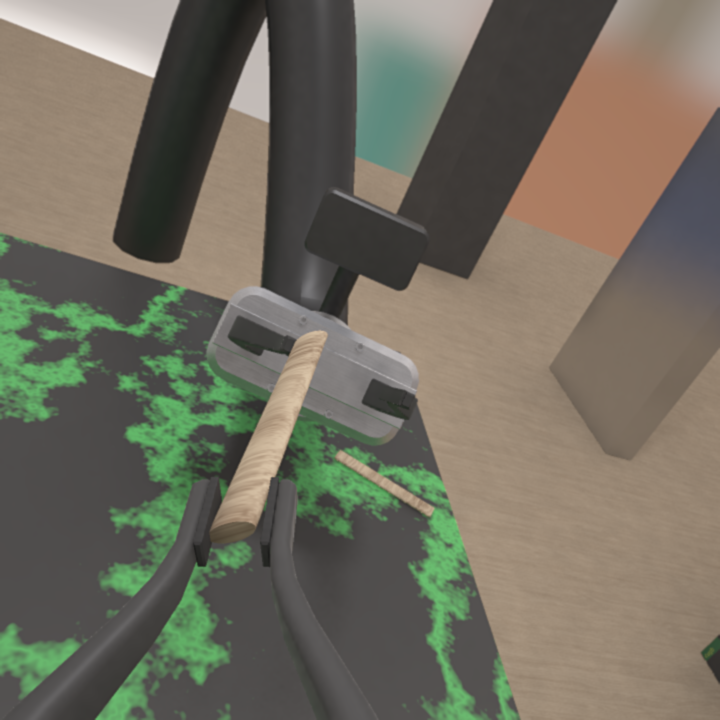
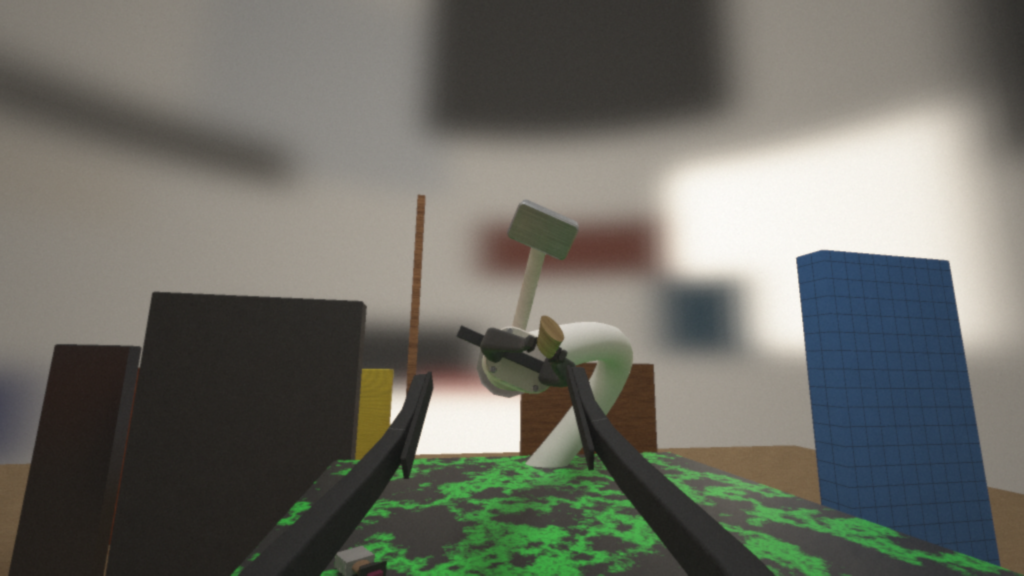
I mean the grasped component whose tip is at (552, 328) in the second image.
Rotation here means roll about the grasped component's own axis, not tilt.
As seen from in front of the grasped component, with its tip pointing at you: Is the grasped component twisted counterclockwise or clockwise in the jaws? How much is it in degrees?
27° clockwise
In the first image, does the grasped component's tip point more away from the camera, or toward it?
away
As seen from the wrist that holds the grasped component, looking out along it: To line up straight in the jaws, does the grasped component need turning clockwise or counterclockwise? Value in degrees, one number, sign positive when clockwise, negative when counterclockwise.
27
